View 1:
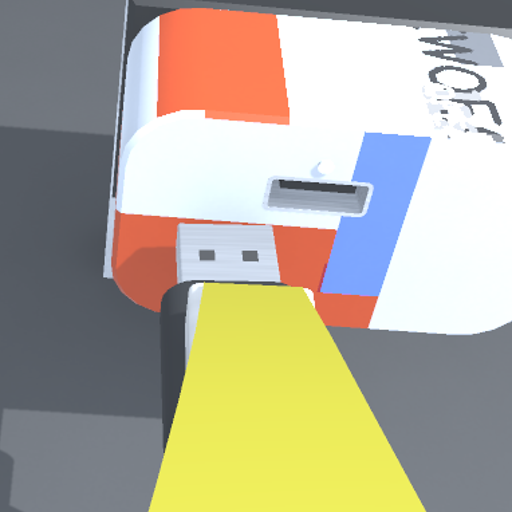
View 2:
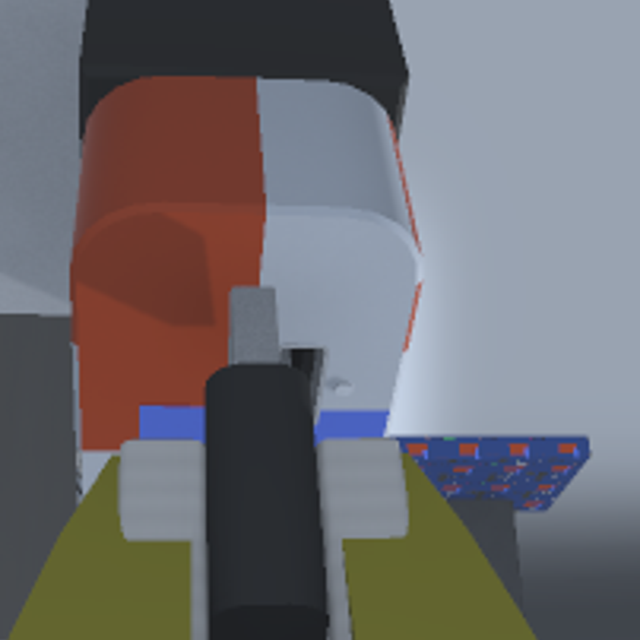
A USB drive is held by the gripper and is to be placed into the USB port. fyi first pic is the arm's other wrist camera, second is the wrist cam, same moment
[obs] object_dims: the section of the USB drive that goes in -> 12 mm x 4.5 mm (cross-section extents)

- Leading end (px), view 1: (223,235)
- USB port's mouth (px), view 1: (317,196)
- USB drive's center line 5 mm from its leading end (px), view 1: (226,264)
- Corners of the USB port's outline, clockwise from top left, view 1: (272,178), (369,186), (361,214), (266,206)
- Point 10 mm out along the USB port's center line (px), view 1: (326,253)
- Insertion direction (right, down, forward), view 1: [0.00, -0.63, 0.78]
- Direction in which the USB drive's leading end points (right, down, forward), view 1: [-0.04, -0.63, 0.78]
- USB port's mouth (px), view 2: (297,387)
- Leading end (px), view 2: (250,326)
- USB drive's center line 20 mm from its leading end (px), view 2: (258,482)
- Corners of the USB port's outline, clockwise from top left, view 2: (281,347), (325,348), (313,423), (271,423)
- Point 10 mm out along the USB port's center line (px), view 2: (303,456)
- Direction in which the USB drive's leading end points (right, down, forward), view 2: [0.00, -0.66, 0.75]
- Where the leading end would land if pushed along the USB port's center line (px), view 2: (250,312)
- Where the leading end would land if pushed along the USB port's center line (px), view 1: (223,224)
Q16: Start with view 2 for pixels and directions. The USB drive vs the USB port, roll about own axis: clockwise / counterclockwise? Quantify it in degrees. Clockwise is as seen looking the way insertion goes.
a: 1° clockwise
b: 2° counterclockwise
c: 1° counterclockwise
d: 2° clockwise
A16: b
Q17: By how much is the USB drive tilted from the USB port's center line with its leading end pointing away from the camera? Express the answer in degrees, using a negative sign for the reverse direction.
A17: -2
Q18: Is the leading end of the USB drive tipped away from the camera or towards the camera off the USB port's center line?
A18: Towards
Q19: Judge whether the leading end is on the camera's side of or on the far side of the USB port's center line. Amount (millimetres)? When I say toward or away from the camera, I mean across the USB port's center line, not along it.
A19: 12 mm to the camera's side
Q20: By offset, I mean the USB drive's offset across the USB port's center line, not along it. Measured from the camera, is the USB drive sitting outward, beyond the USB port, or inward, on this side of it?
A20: Inward
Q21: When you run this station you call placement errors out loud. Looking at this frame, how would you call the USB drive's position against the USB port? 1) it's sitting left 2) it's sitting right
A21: 1
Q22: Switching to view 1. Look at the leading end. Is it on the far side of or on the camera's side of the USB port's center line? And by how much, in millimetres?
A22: 3 mm to the far side
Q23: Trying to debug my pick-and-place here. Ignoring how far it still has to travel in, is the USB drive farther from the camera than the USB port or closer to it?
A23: Farther
